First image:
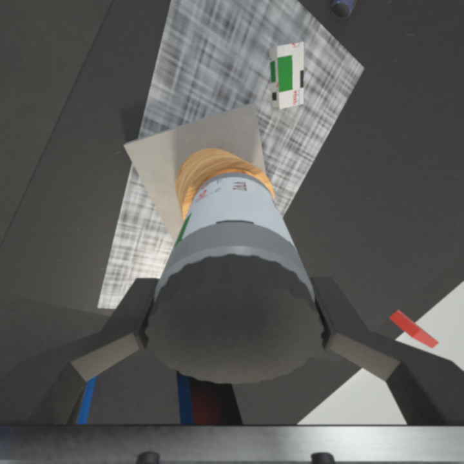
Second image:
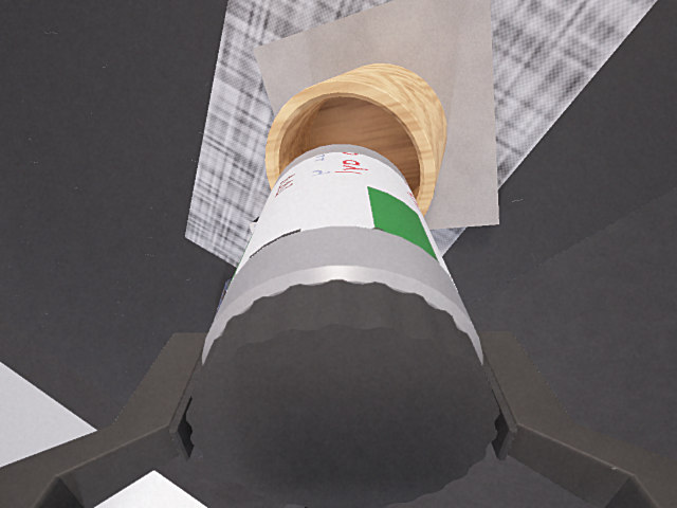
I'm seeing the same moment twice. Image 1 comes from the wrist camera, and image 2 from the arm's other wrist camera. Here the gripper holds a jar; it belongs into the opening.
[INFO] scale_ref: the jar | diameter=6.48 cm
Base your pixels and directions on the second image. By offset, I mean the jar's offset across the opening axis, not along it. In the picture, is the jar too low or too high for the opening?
It's too low in the picture.

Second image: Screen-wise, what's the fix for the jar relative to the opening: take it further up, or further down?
Take it further up on the screen.

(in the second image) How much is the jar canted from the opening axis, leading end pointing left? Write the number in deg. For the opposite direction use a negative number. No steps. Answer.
18

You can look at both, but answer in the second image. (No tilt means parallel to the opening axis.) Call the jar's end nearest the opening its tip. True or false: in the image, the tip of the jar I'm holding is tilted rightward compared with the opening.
False
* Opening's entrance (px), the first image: (231, 210)
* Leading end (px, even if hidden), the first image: (233, 212)
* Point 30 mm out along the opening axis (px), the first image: (243, 225)
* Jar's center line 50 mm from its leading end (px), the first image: (233, 251)
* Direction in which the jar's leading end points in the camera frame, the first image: [0.00, -0.52, 0.85]
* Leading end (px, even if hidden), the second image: (341, 215)
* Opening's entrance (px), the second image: (344, 177)
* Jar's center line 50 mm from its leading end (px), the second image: (341, 280)
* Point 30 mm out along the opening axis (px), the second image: (323, 202)
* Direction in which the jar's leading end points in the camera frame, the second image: [0.00, -0.52, 0.85]
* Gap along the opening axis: 23 mm
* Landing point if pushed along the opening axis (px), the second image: (355, 195)
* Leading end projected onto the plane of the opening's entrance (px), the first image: (225, 202)
